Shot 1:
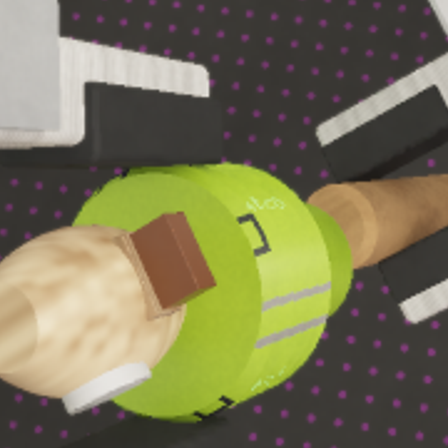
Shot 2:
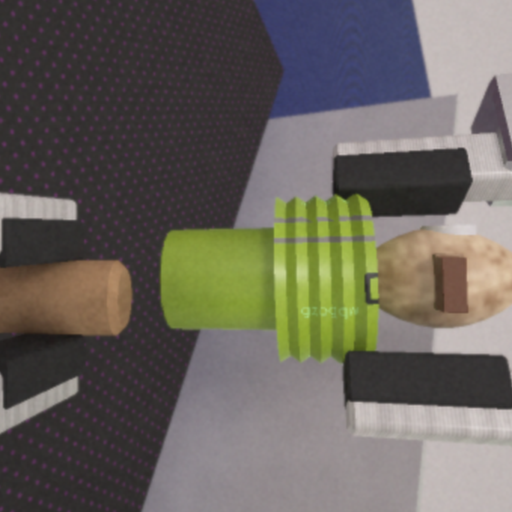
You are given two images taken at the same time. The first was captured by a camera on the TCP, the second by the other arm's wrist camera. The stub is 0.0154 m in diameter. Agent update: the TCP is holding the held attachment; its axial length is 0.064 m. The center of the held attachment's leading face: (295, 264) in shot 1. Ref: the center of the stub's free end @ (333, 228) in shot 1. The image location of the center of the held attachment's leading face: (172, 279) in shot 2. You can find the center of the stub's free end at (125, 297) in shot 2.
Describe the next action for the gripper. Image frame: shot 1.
Tilt the held attachment's rear end 5° to the far side, pivoting on its leading end. Move the held attachment 4.5 mm toward the top of the picture and 2.9 mm to the near side. Then push it straight on.
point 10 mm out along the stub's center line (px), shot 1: (303, 234)
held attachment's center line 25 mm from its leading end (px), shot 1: (214, 281)
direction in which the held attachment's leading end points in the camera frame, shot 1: [0.37, -0.01, 0.93]
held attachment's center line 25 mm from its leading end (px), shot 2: (294, 278)
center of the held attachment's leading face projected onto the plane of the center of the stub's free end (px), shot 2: (129, 278)
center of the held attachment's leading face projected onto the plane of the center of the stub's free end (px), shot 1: (324, 257)
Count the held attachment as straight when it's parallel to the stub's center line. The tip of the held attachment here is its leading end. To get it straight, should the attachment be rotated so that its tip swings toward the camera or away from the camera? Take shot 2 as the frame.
Toward the camera
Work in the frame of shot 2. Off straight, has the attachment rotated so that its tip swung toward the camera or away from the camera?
Away from the camera
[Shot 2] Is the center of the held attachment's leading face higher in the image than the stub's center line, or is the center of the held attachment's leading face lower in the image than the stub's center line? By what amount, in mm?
3.9 mm higher
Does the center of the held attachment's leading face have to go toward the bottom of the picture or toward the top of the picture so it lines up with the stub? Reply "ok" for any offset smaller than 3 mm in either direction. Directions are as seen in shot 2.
down
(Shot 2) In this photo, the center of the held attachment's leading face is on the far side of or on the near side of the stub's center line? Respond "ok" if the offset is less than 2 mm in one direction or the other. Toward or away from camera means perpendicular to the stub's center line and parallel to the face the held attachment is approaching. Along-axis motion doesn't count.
far side
